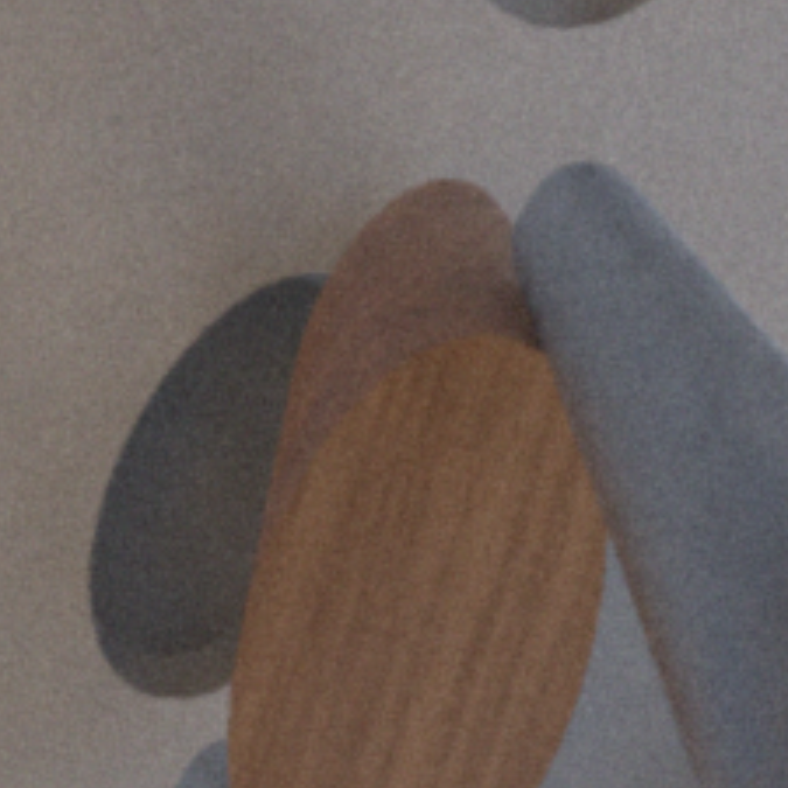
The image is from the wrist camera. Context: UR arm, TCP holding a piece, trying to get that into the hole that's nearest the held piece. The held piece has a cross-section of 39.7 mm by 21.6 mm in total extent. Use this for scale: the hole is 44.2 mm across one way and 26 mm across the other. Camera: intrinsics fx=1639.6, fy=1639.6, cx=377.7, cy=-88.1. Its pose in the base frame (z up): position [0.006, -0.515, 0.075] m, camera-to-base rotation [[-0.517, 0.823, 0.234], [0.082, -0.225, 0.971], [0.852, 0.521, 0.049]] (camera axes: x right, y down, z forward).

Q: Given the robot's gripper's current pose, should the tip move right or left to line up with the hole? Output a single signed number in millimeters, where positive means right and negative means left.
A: -14

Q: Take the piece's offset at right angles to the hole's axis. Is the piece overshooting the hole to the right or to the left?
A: right

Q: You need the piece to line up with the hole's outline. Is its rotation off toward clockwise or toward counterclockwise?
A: It's off toward counterclockwise.

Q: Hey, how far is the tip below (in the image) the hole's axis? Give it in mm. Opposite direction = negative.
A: -11

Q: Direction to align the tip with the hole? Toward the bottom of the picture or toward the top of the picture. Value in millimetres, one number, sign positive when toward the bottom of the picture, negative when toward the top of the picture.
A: 11

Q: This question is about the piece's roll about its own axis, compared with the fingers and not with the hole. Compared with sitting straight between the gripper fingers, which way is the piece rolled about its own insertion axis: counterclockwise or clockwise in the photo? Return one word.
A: counterclockwise

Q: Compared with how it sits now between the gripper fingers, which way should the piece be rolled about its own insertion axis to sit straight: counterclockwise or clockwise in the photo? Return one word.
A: clockwise

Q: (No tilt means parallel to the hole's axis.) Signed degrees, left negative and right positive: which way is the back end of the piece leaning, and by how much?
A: -11°

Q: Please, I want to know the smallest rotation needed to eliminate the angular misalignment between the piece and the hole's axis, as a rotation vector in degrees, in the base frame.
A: [-3, 2, -18]

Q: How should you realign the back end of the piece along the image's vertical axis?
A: Tilt it up

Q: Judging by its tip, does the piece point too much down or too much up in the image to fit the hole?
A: up

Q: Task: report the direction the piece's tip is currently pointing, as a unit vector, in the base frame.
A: [0.23, 0.97, 0.05]

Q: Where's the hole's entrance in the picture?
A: (251, 478)

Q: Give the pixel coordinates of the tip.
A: (406, 371)

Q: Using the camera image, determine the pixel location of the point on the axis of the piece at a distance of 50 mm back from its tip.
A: (414, 576)

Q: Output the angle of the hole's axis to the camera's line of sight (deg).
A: 9 degrees

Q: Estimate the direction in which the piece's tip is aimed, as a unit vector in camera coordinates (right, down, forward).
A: [0.01, 0.00, 1.00]

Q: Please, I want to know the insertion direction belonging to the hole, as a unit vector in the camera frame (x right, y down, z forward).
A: [-0.20, 0.24, 0.95]

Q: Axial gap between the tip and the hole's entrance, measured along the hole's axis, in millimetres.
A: Hard to tell when looking along the axis: about 0 to 14 mm. A look from the side would help.

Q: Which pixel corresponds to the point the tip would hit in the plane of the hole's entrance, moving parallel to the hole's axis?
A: (390, 368)

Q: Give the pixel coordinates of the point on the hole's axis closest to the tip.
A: (261, 485)
